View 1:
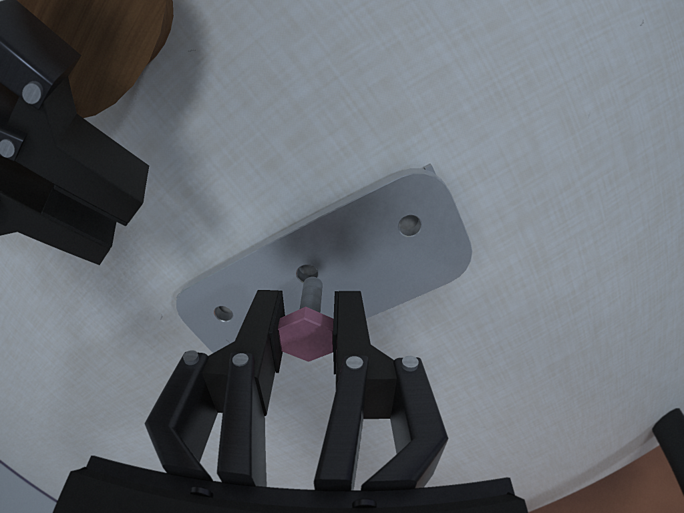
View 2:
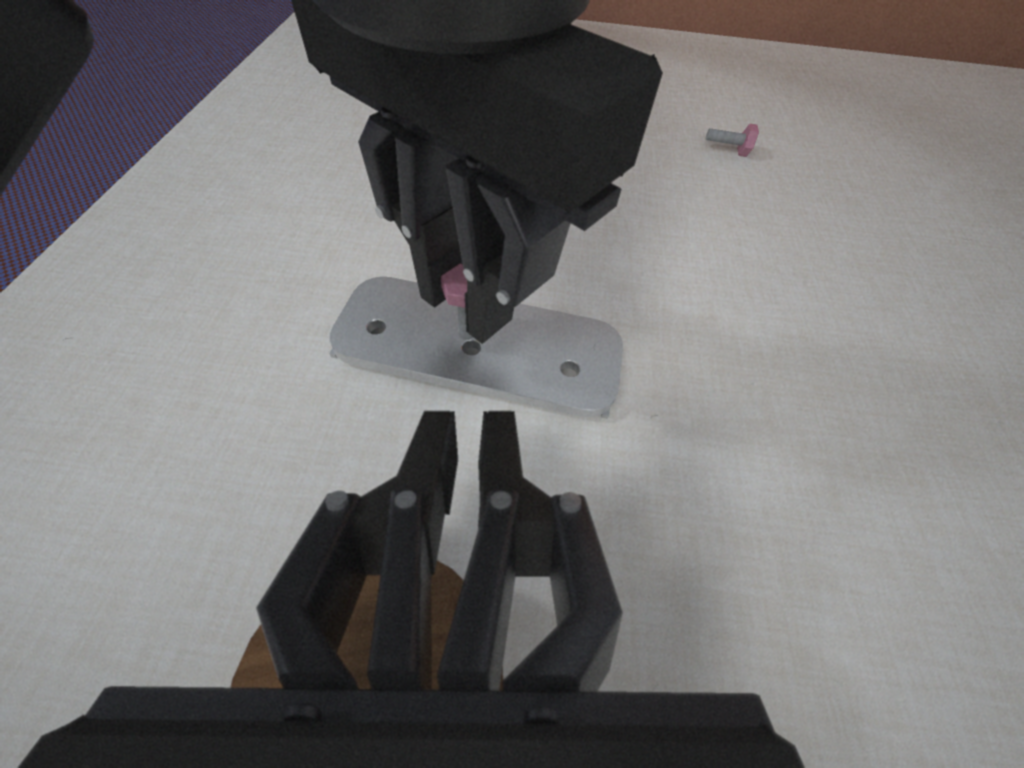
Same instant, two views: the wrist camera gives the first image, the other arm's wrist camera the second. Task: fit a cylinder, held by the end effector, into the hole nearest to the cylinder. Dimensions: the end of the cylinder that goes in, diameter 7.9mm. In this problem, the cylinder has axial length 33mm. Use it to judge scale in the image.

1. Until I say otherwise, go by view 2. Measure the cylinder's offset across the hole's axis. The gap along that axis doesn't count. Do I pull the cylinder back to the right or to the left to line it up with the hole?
right
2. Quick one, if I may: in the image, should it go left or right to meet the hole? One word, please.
right
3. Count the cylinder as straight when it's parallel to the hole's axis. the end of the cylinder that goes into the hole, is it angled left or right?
left
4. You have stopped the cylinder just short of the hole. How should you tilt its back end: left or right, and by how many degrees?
Left, 2°
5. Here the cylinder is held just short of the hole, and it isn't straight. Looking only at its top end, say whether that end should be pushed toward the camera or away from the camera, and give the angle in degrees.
Toward the camera, 2°
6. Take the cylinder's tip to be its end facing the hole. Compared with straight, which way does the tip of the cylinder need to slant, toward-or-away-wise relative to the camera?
Away from the camera
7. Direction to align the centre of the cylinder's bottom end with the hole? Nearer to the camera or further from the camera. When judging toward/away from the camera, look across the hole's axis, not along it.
nearer
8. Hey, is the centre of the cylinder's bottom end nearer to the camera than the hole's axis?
no
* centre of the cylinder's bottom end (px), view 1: (313, 284)
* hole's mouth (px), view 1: (307, 274)
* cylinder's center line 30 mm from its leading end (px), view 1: (307, 336)
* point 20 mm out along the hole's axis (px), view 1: (302, 302)
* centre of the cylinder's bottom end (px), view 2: (466, 333)
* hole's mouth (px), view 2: (471, 347)
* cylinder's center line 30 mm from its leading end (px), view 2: (466, 285)
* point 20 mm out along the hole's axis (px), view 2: (470, 319)
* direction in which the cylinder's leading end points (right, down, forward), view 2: [-0.08, 0.57, 0.82]
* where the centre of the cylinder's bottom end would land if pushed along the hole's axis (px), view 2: (467, 343)
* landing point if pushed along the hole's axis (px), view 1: (314, 274)
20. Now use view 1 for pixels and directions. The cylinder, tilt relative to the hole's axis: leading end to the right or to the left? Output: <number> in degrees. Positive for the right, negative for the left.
0
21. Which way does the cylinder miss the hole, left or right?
right
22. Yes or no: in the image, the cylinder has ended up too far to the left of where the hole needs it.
No
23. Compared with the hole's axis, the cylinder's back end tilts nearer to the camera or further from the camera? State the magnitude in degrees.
further, 2 degrees
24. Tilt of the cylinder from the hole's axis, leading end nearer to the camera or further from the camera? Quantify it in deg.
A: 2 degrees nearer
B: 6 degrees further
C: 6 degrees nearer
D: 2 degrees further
A
